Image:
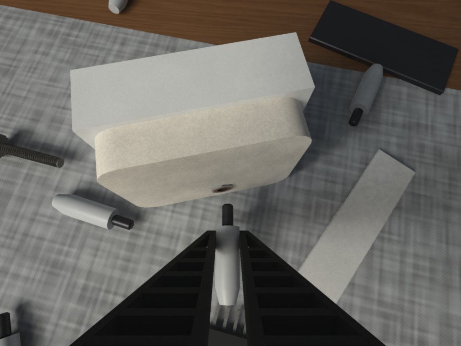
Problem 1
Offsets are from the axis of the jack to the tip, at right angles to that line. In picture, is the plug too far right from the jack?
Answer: Yes
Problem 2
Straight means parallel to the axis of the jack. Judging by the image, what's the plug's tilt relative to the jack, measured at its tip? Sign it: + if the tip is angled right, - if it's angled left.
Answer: 11.4°
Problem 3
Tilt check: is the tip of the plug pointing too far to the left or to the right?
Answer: right
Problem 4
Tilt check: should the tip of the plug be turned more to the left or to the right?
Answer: left
